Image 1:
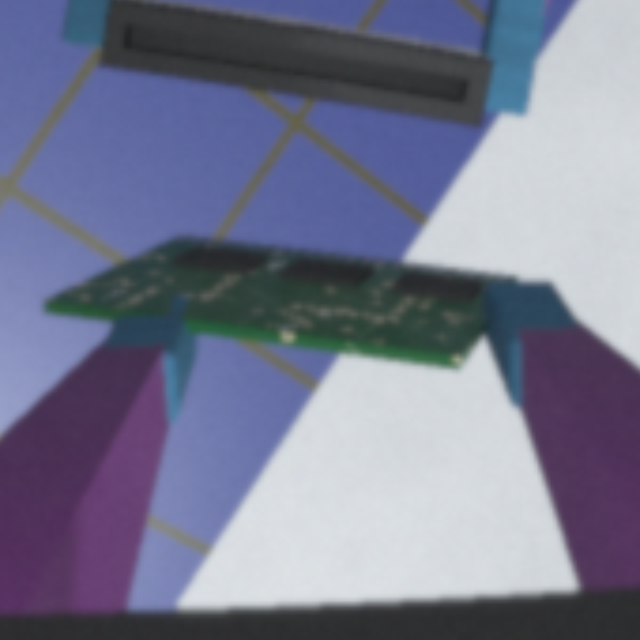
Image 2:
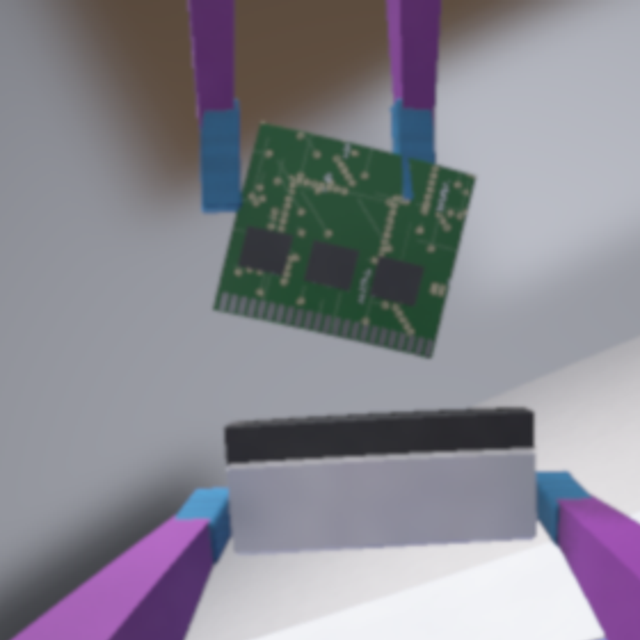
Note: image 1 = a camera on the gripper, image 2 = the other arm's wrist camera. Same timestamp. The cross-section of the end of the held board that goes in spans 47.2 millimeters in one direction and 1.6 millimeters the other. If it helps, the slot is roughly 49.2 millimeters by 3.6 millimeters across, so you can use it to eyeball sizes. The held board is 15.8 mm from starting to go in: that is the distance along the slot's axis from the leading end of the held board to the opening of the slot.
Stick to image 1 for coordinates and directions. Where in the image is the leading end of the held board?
(344, 259)
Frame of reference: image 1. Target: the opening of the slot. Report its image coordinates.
(295, 61)
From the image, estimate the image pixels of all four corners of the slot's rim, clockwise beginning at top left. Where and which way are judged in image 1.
(126, 23), (469, 78), (464, 103), (123, 48)
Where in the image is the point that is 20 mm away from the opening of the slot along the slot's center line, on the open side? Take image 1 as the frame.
(292, 73)
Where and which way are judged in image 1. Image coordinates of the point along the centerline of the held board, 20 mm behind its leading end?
(300, 290)
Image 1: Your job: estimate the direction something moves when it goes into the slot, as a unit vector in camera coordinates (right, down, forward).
[-0.07, -0.32, 0.94]
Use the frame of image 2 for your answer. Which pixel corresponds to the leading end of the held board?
(322, 334)
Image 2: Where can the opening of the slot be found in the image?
(378, 414)
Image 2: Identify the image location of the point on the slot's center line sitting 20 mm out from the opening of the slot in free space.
(373, 304)
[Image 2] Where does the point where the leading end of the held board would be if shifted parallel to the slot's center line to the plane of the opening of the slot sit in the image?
(326, 408)
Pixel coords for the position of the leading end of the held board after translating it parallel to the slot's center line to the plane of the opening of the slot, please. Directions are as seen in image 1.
(343, 235)
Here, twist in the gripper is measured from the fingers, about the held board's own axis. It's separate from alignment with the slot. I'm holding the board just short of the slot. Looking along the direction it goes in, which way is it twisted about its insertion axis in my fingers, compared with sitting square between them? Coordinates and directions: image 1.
Clockwise
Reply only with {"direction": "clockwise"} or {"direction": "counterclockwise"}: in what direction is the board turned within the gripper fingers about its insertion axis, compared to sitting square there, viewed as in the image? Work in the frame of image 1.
{"direction": "clockwise"}
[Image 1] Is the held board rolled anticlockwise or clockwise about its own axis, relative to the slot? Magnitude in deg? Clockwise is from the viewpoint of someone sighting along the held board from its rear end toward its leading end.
5.8° anticlockwise
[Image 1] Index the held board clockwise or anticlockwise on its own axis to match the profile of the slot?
Clockwise
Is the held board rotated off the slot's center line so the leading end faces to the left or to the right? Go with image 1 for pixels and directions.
Right
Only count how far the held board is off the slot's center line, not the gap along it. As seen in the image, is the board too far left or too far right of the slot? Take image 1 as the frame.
Too far right
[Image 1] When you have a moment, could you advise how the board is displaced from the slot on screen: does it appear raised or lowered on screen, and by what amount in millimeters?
Lowered, 25.4 mm
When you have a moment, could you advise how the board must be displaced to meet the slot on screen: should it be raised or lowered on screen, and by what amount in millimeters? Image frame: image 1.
Raised, 25.4 mm
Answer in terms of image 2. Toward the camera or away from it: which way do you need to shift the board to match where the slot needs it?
Toward
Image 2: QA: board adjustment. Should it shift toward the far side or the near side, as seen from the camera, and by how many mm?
Near side, 24.2 mm
